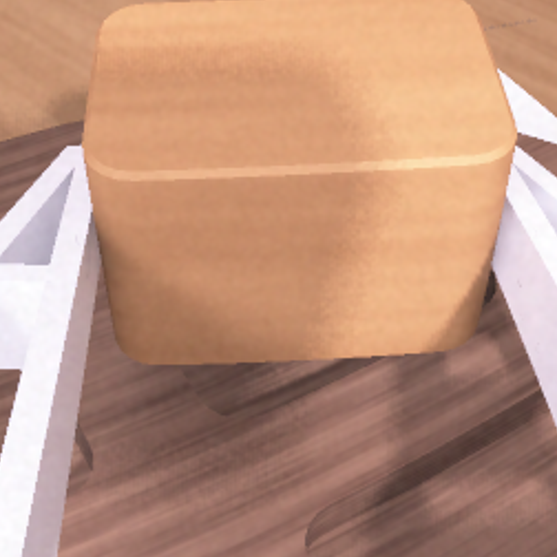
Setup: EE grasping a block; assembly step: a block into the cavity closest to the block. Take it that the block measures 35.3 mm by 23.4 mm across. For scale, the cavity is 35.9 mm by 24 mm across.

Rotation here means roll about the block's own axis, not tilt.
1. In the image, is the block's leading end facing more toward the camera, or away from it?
away
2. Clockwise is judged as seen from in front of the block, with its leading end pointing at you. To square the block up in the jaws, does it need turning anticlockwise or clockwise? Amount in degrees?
0°
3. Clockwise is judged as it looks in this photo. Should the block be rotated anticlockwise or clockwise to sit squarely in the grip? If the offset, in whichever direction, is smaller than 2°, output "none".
none
